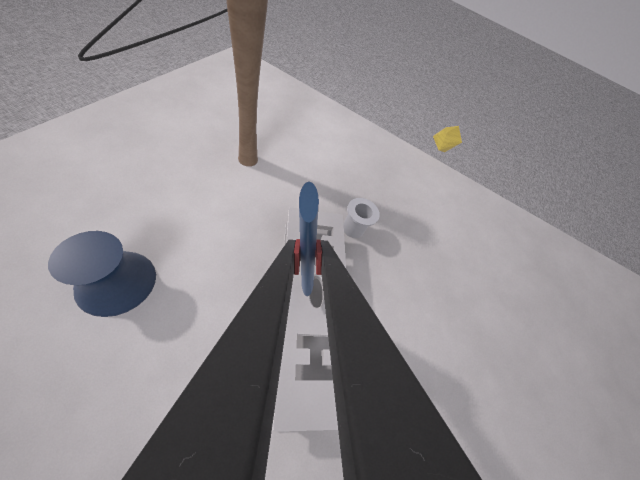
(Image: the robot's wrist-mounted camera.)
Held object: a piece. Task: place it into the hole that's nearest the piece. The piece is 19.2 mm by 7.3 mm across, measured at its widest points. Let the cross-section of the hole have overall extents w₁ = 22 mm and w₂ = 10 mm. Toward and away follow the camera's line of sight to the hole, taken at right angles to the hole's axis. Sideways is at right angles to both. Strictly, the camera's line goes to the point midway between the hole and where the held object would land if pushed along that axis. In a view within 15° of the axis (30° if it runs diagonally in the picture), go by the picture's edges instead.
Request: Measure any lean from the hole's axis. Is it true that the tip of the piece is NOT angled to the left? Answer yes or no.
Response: yes
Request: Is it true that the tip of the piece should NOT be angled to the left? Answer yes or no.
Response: no
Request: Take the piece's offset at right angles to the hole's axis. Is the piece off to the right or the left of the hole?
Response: It's off to the left.
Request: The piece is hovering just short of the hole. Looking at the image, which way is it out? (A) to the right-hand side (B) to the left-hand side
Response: B
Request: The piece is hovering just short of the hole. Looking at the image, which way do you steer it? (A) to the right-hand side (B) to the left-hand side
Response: A
